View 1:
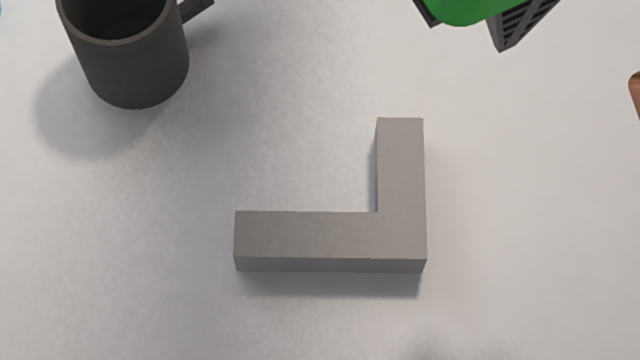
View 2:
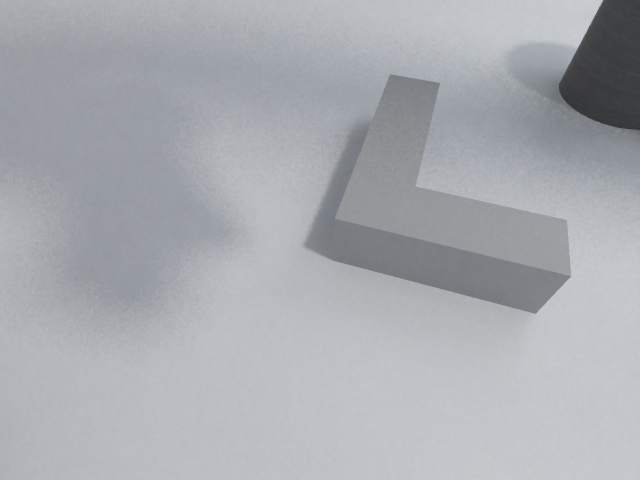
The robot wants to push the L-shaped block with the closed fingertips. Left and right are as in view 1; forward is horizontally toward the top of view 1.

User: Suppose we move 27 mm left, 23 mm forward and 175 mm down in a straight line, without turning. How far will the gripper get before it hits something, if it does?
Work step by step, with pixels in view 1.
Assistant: Path of the gripper's tip: (504, 46) to (412, 147)
Height above the table: 187 mm to 13 mm
After 160 mm, a finger hits the L-shaped block at (423, 133).
Answer: About 160 mm
